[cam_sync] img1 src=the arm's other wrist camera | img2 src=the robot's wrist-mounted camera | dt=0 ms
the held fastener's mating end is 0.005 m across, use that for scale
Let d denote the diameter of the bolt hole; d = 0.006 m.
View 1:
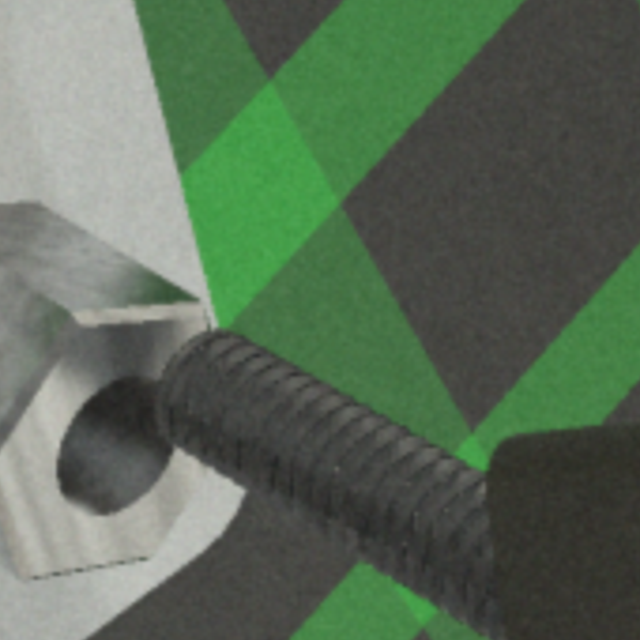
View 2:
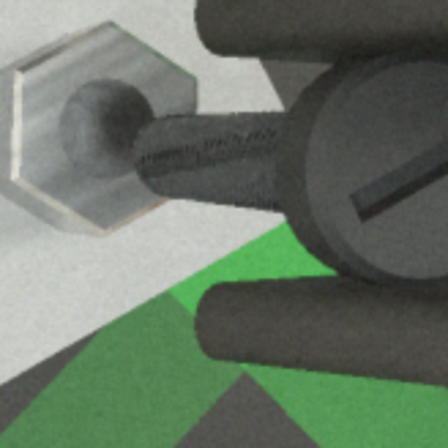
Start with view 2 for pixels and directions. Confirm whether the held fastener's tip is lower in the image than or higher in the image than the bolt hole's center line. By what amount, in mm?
Lower, 1.8 mm

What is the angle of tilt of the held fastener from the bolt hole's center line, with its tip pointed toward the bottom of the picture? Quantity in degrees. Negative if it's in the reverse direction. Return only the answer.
-1

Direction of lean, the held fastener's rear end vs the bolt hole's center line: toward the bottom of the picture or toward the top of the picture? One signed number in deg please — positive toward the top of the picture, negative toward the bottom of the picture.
-1

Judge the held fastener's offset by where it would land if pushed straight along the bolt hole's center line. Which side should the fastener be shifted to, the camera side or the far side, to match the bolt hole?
The camera side, 3.2 mm.

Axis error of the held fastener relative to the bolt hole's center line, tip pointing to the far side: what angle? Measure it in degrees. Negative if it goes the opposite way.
-1
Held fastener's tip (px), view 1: (200, 386)
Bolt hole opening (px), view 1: (119, 446)
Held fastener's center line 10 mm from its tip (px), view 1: (383, 494)
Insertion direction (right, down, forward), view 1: [-0.65, -0.48, 0.59]
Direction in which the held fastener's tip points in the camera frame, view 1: [-0.67, -0.46, 0.58]
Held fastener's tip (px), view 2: (171, 156)
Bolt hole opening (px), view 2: (107, 128)
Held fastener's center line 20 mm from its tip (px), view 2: (303, 163)
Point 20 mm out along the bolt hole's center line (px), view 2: (215, 118)
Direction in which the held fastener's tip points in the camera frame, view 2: [-0.23, -0.02, 0.97]
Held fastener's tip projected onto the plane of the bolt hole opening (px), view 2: (161, 156)
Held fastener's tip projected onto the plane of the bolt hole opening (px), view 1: (165, 363)
